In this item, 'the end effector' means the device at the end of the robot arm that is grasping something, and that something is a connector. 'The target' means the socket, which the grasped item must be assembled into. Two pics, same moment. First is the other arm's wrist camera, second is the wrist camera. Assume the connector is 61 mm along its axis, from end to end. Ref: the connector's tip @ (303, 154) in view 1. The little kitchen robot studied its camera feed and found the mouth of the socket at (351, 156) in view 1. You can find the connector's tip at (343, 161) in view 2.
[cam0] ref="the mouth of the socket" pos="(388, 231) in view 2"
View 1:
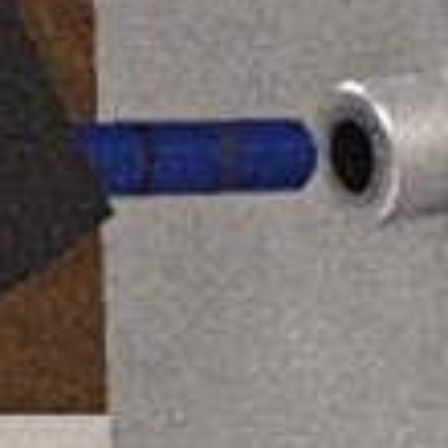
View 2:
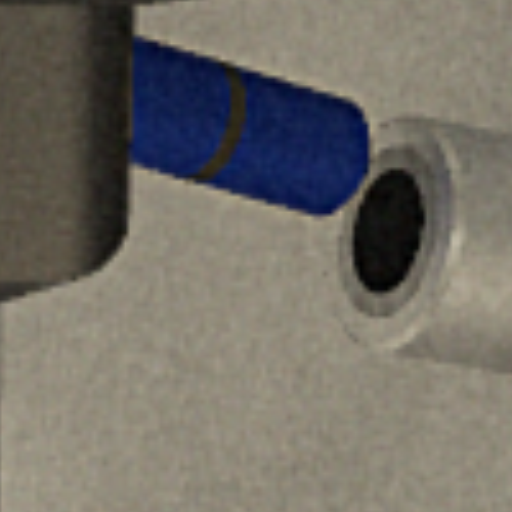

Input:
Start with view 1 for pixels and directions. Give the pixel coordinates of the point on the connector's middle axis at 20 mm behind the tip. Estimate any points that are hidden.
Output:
(97, 159)
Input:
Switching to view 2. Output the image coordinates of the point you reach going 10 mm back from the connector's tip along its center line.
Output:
(191, 117)
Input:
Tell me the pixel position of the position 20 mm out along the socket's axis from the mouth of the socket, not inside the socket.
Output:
(51, 167)
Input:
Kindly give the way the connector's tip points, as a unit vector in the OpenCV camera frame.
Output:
[0.85, 0.24, 0.47]
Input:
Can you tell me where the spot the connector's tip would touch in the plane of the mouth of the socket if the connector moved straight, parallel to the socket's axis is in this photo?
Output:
(385, 169)
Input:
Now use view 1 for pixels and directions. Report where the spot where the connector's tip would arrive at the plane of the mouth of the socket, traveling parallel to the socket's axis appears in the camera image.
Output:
(328, 150)
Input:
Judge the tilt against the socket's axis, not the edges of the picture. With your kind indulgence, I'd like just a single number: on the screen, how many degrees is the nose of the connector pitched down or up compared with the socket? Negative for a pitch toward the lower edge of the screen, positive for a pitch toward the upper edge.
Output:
-7°
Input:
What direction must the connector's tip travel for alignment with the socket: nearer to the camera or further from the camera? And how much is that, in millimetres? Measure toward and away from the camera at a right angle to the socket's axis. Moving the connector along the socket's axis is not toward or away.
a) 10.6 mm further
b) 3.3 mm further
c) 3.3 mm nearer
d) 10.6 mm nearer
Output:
c
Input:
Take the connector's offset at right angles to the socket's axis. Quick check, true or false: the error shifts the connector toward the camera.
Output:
False
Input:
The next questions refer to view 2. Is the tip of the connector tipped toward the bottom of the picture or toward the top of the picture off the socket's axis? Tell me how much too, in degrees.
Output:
down, 4°
